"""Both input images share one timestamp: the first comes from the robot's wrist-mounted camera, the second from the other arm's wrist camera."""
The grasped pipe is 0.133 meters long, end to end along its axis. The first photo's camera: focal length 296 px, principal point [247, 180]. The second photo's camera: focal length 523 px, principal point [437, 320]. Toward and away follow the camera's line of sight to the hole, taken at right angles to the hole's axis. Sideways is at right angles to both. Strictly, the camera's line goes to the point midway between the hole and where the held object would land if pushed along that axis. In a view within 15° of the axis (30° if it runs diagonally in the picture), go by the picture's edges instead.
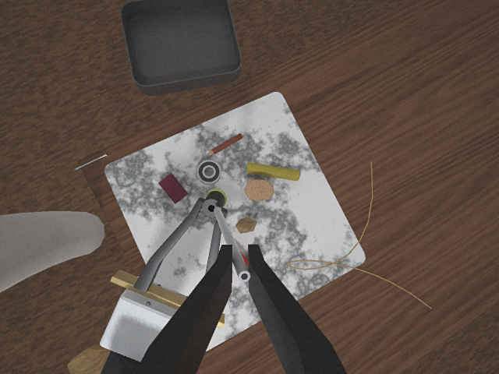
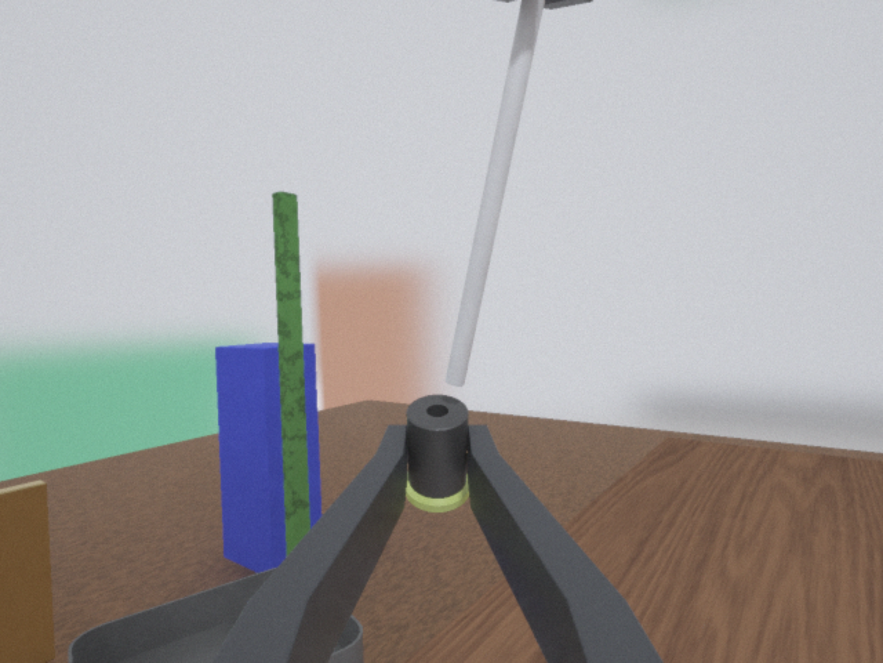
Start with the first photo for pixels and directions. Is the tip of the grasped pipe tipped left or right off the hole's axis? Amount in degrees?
Left, 11°
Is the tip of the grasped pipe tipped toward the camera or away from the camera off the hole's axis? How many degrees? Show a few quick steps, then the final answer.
Tip at [217, 209]
50 mm back along its center line: [223, 226]
If it were straight, that would be at [208, 232]
The difference has a component of 10.7 px toward the camera
At about 1.19 px/mm, that's 10.7 / 1.19 = 9.0 mm
Its tail end leans asin(9.0 / 50) = 10° that way, so its tip points away from the camera
Answer: Away, 10°
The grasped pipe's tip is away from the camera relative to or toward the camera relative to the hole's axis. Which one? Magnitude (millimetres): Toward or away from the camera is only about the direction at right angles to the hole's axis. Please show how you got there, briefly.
The first photo: tip at [217, 209], hole at [211, 208]
The second photo: tip at [454, 382], hole at [437, 410]
Let g be the gap along the axis, d the offset away from the first photo's camera, and s the offset to the right in the first photo
s ≈ 5.5 mm
In the first photo it looks -0.9 mm out along the axis: 0.37 g + 0.93 d - 0.02 s = -0.9
In the second photo it looks 8.8 mm out along the axis: 0.82 g - 0.57 d + 0.01 s = 8.8
Solving: g = 7.9 mm, d = -4.0 mm
Answer: Toward, 4.0 mm
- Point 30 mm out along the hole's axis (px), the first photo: [206, 220]
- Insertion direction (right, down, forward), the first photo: [0.04, -0.25, 0.97]
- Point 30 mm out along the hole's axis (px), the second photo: [437, 325]
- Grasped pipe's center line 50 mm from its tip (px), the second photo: [486, 226]
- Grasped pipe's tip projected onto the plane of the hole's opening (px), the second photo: [454, 403]
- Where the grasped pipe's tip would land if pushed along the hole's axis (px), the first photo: [218, 207]
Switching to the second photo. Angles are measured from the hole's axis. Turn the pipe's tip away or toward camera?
away
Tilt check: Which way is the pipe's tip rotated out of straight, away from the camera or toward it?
The tip is rotated 11° toward the camera.
